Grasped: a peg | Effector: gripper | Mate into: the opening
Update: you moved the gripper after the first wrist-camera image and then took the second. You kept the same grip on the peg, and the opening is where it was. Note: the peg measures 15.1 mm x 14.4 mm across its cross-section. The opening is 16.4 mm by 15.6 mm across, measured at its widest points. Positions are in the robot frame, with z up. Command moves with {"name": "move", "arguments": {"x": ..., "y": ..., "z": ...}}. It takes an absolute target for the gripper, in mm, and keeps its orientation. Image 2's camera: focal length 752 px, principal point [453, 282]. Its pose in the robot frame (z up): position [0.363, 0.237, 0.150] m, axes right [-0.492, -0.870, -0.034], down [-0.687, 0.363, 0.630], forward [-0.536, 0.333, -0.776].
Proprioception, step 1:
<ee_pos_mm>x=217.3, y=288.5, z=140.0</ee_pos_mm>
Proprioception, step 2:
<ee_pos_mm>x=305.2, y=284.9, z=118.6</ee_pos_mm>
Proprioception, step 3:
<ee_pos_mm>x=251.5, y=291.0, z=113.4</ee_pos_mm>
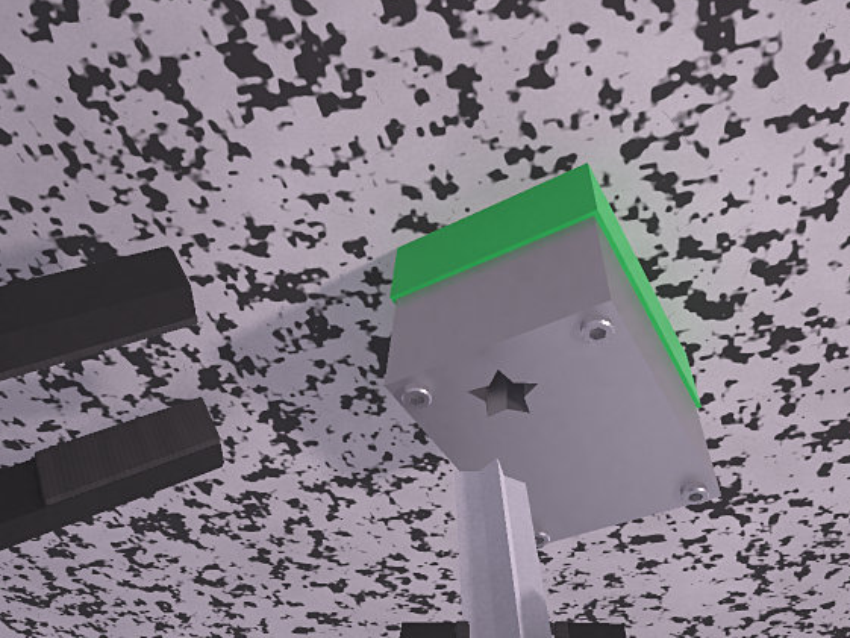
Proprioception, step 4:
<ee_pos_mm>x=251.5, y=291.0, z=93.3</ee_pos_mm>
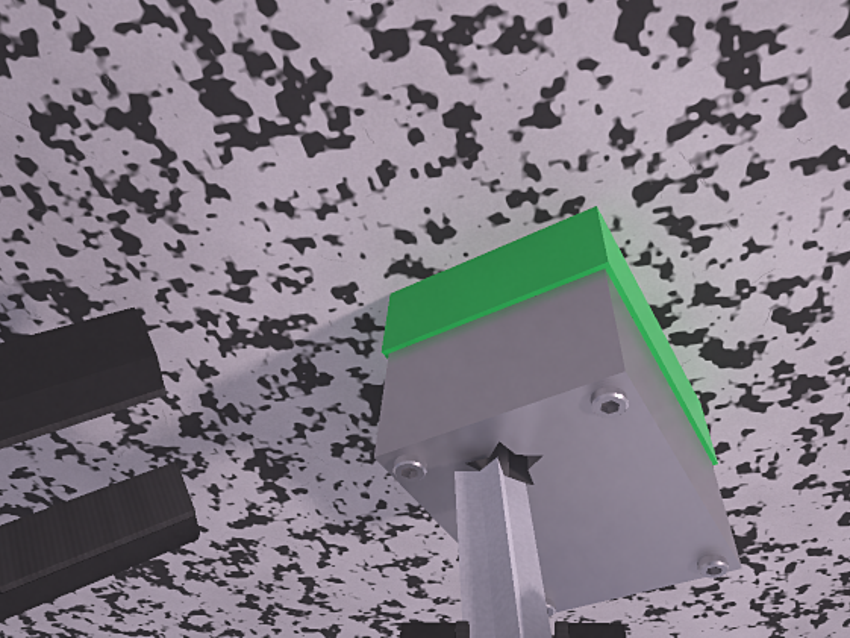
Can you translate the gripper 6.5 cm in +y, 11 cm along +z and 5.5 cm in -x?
{"name": "move", "arguments": {"x": 196.5, "y": 356.0, "z": 203.3}}
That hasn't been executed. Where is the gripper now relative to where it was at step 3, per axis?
x=0.0, y=0.0, z=-20.1
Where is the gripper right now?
x=251.5, y=291.0, z=93.3
